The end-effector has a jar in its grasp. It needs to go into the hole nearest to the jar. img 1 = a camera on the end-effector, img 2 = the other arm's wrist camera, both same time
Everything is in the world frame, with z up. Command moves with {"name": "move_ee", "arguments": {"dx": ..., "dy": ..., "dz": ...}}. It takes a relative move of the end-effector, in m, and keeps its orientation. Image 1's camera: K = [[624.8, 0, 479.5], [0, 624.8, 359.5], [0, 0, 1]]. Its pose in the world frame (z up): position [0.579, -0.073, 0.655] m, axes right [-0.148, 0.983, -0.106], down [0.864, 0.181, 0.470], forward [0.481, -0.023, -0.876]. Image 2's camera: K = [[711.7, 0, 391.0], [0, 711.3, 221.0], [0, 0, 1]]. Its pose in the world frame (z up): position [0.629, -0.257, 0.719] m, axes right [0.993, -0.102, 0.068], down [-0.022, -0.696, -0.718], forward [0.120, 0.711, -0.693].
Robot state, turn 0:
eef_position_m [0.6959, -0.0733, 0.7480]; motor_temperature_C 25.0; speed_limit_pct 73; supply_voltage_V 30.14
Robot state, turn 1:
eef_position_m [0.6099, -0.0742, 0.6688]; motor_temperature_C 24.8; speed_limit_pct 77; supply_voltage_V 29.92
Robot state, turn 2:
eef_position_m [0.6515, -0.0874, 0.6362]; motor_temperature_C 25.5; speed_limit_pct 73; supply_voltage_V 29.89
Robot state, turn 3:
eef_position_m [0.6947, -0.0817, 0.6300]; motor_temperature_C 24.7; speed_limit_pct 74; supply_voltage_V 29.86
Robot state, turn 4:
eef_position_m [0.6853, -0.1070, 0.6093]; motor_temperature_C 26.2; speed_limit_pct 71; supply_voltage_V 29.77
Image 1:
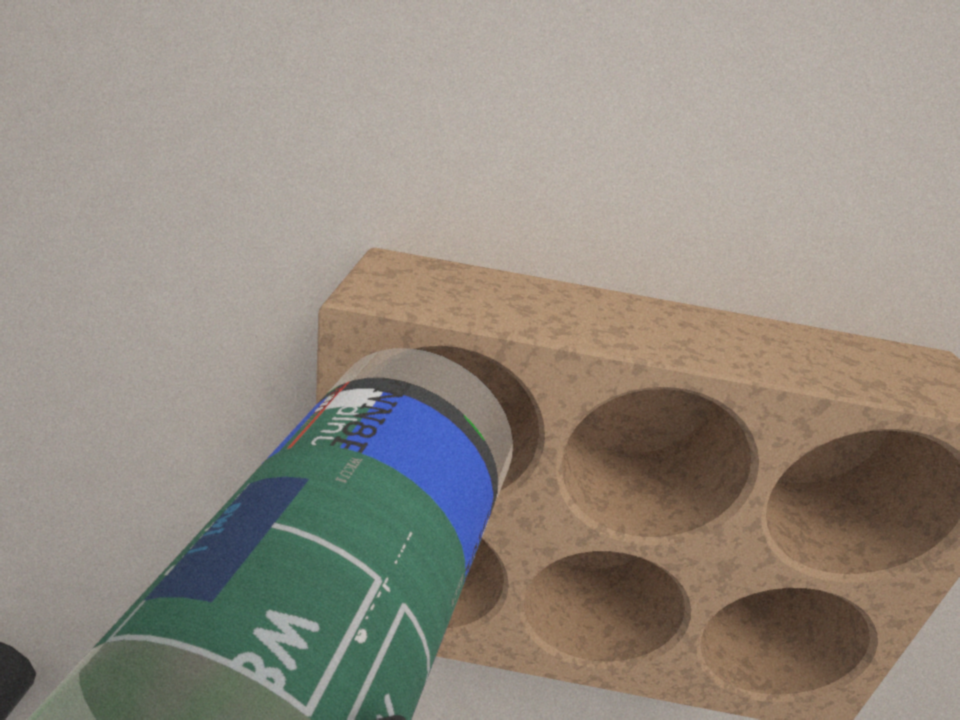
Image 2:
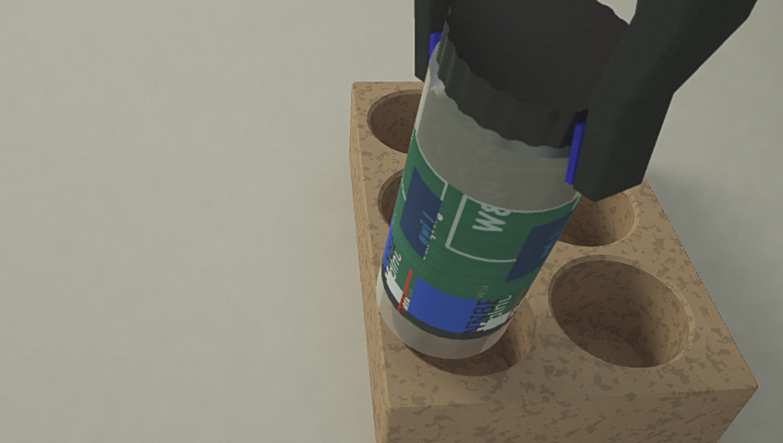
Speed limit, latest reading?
71%
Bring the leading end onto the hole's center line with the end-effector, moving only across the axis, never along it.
{"name": "move_ee", "arguments": {"dx": 0.0123, "dy": 0.0055, "dz": 0.0000}}
